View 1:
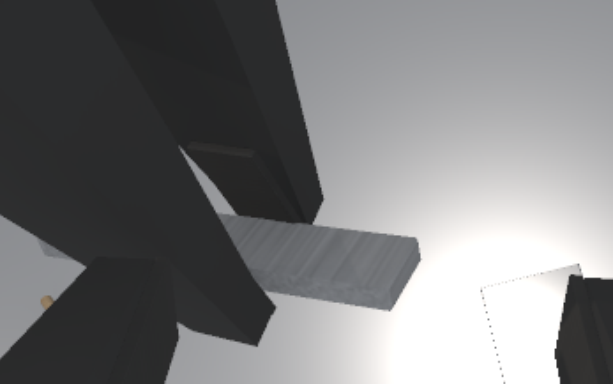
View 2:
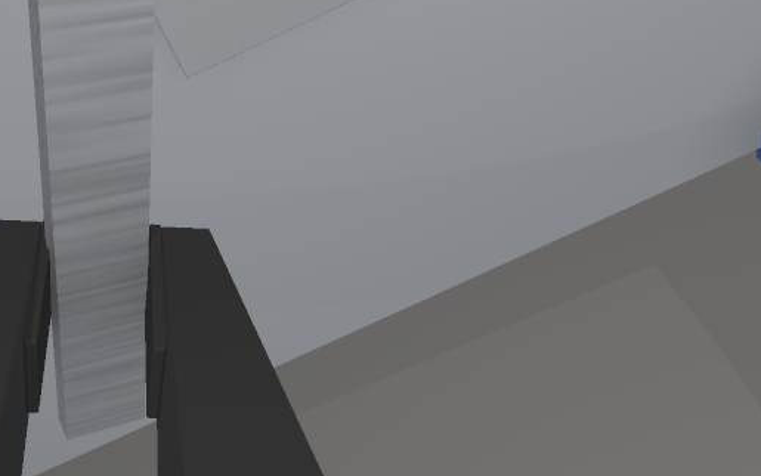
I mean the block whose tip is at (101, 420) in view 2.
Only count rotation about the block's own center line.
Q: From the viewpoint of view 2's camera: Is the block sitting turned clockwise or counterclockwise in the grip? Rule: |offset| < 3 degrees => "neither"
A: Counterclockwise
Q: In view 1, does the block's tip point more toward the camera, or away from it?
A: Toward
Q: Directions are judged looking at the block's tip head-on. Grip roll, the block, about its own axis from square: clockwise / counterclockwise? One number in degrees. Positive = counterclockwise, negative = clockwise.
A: -21
